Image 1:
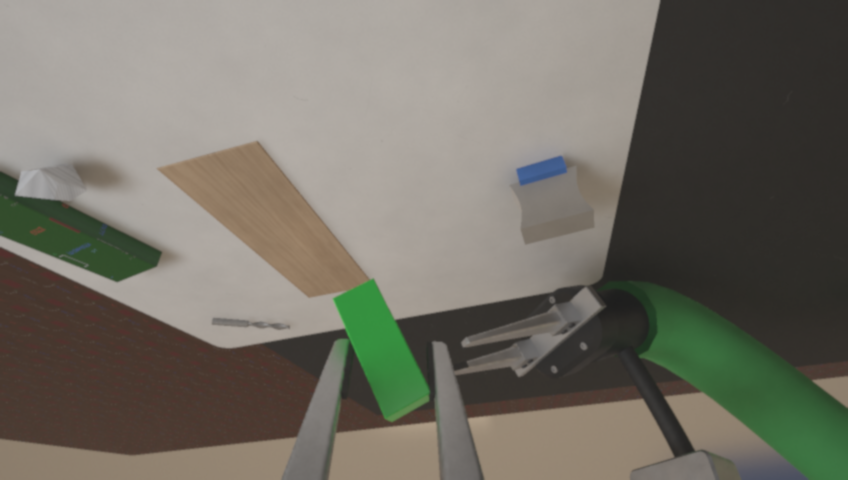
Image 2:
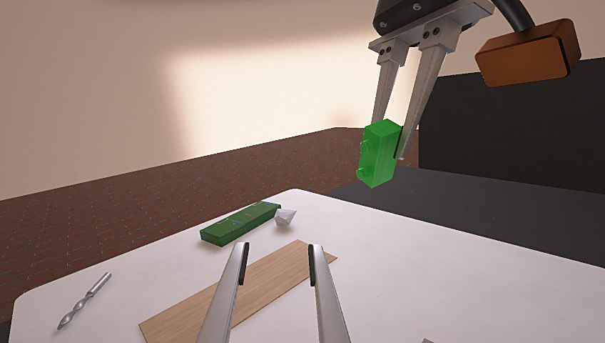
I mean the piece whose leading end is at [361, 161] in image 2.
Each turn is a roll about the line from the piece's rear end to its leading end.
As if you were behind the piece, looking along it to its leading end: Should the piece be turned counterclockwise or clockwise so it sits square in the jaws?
clockwise
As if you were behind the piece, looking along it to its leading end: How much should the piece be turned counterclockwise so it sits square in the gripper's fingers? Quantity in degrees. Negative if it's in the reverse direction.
-28
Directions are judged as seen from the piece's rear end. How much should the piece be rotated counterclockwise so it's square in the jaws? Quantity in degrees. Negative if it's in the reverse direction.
-28
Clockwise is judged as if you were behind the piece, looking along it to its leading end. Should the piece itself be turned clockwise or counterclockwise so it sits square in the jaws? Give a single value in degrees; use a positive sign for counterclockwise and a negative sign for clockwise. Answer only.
-28
